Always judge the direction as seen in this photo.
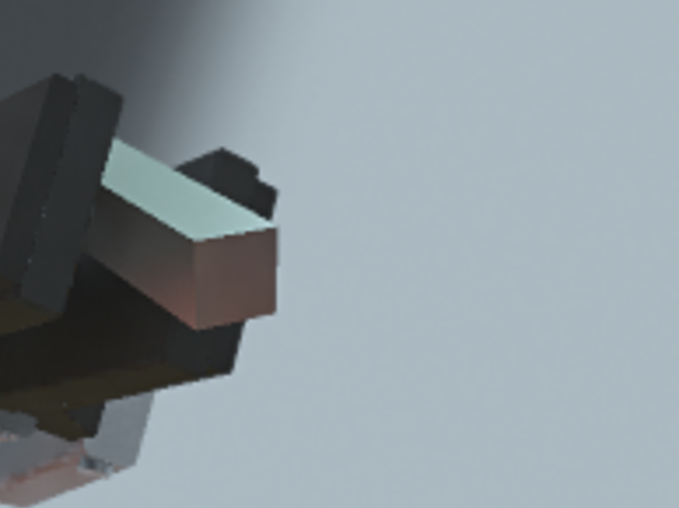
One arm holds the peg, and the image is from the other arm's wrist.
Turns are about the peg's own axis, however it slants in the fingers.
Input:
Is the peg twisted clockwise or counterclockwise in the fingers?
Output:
Counterclockwise
